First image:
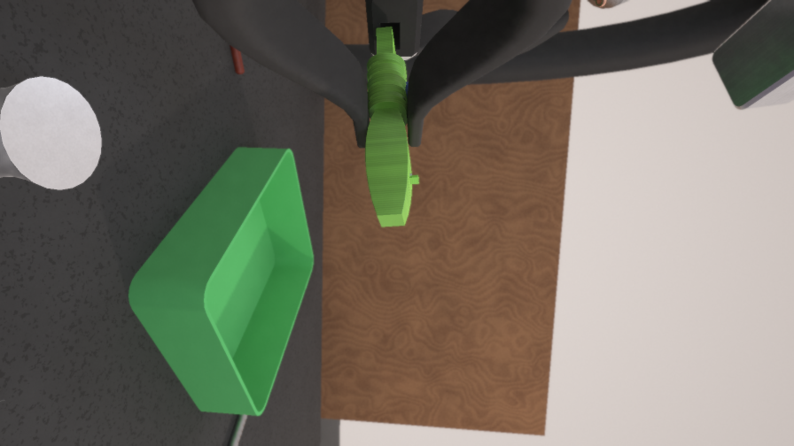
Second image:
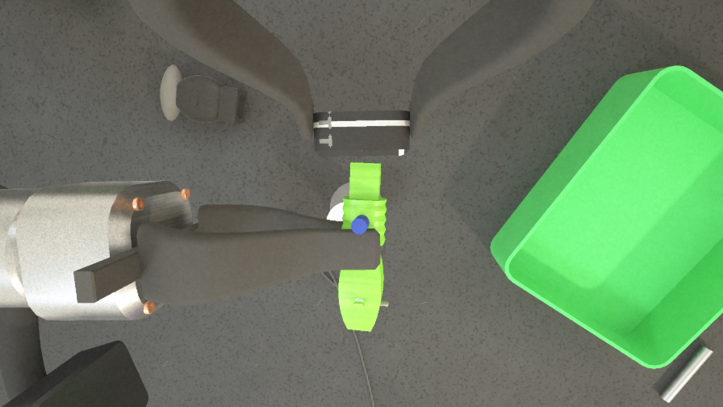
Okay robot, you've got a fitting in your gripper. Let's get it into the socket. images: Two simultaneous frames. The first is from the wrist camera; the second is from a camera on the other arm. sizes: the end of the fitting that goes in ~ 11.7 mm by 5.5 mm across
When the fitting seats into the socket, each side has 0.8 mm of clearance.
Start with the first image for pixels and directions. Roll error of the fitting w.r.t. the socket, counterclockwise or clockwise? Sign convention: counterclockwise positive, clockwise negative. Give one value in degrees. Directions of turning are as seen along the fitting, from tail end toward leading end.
6

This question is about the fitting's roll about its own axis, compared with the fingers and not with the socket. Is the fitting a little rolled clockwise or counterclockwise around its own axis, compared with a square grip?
counterclockwise

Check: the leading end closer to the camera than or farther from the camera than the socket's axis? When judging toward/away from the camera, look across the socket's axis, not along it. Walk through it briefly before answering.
The first image: leading end at (386, 39), socket at (390, 36)
The second image: leading end at (365, 162), socket at (370, 155)
Let g be the gap along the axis, d the offset away from the first image's camera, and s the offset to the right in the first image
s ≈ -1.5 mm
In the first image it looks 0.9 mm out along the axis: 0.74 g + 0.67 d = 0.9
In the second image it looks -1.8 mm across the axis (right is positive): 1.0 d - 0.02 s = -1.8
Solving: g = 2.9 mm, d = -1.8 mm
=> closer

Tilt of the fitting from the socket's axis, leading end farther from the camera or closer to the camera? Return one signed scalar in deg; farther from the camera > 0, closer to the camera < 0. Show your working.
If it were straight, the fitting would be seen about 48° from end-on
It's seen about 45° from end-on
Its tail end leans 48 - 45 = 3° closer to the camera, so its leading end points farther from the camera
=> 3

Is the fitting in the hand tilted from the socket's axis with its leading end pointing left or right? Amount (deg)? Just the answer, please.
0°
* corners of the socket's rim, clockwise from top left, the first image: (379, 22), (400, 22), (399, 49), (381, 50)
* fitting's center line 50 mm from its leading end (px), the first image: (389, 164)
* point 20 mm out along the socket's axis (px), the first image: (391, 83)
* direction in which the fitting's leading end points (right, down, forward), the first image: [-0.03, -0.94, 0.35]
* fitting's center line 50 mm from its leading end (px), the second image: (361, 283)
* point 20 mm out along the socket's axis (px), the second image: (371, 205)
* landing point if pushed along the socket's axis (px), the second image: (365, 155)
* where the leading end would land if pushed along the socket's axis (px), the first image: (386, 33)

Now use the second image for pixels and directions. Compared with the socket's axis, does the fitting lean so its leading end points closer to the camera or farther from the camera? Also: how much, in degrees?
0°
